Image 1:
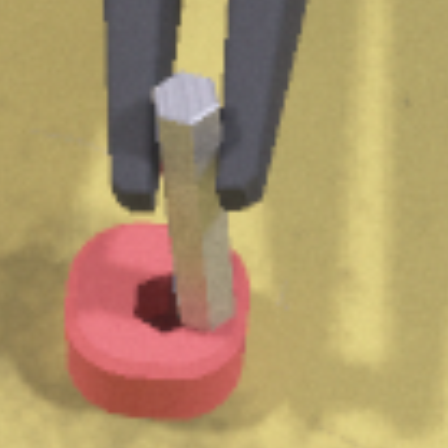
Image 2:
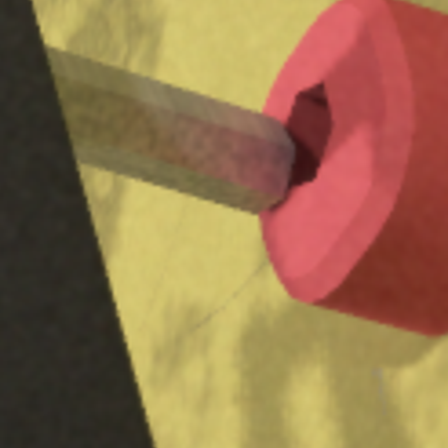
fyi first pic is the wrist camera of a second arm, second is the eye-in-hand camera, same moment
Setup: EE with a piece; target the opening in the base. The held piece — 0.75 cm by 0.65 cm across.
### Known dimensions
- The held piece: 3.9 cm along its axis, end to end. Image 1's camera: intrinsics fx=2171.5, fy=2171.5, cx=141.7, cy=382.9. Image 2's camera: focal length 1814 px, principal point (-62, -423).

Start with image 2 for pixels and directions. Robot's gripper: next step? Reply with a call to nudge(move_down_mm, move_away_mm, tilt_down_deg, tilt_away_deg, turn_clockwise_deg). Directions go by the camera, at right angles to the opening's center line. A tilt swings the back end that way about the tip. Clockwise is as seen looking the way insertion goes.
nudge(-3.0, -3.5, 1, 7, 13)
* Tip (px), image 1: (205, 307)
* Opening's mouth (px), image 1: (166, 303)
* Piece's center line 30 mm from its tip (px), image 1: (190, 148)
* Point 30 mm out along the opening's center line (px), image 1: (173, 163)
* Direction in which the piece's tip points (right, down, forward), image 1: [0.08, 0.54, 0.84]
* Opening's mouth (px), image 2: (305, 135)
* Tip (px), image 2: (270, 167)
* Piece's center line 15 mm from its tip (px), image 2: (105, 116)
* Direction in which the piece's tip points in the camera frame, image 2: [0.89, 0.35, 0.29]
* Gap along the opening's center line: 1 mm
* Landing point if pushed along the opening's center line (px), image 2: (277, 169)
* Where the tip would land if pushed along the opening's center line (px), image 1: (205, 309)
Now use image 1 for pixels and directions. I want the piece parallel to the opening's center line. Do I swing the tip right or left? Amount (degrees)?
Left, 6°
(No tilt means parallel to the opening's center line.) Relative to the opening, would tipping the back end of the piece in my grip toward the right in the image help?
Yes
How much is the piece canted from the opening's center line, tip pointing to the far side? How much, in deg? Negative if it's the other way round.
-5
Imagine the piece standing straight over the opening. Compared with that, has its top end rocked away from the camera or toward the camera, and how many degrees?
Away from the camera, 5 degrees.
